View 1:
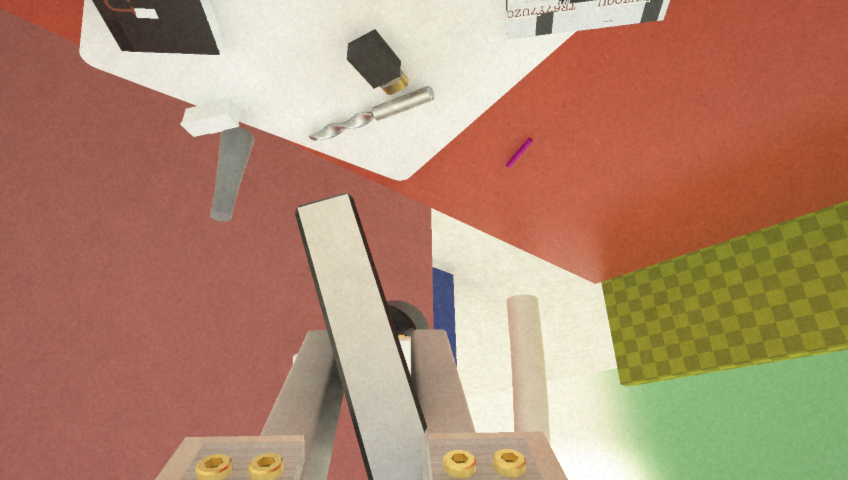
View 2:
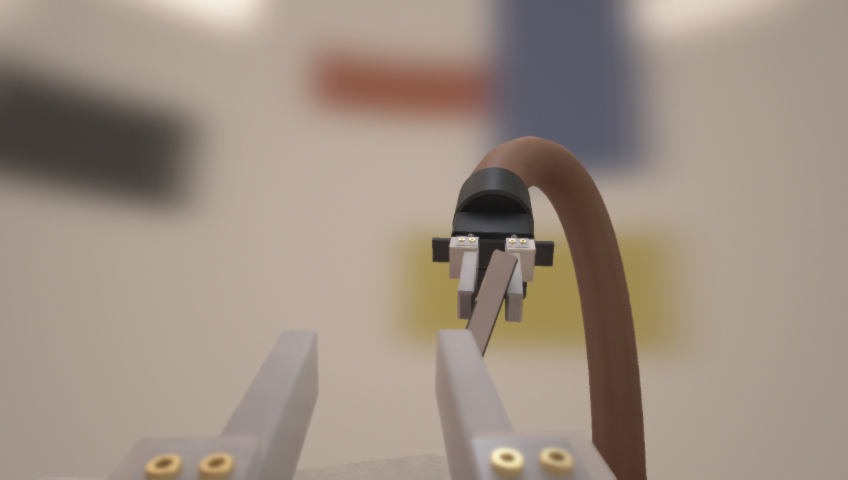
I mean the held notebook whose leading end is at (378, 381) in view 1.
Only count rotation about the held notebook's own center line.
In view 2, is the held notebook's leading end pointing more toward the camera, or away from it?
toward
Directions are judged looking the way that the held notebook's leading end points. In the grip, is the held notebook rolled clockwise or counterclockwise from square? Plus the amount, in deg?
18° counterclockwise
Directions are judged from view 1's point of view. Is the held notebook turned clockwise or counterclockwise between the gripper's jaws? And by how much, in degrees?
18° counterclockwise
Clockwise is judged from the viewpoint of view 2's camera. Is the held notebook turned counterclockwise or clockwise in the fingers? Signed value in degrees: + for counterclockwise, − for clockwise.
-18
